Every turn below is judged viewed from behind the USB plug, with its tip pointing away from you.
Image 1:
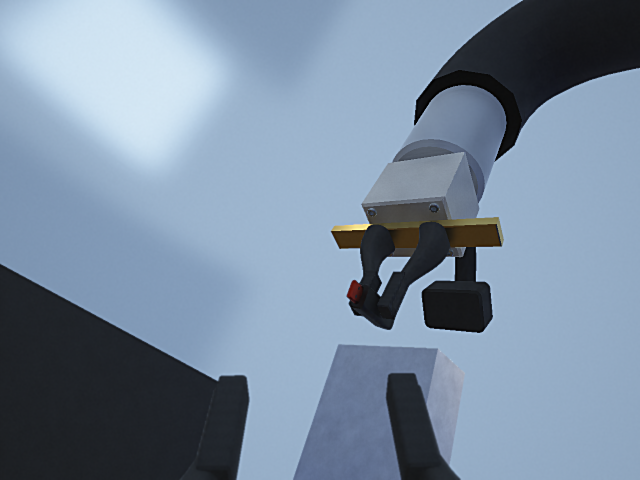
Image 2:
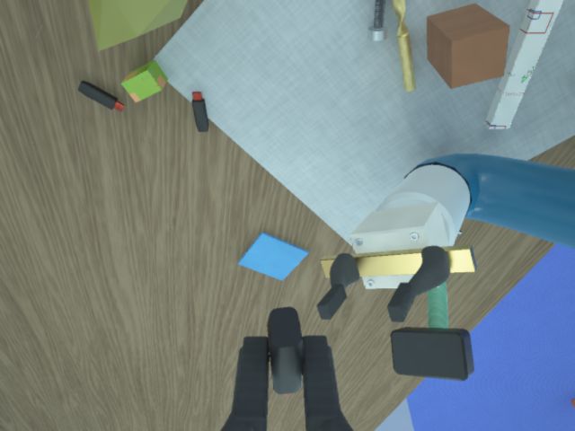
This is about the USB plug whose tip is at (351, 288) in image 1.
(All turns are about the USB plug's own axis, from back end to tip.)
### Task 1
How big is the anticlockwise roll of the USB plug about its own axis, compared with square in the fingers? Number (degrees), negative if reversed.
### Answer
+6
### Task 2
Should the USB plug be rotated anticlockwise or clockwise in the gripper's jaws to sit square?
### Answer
clockwise
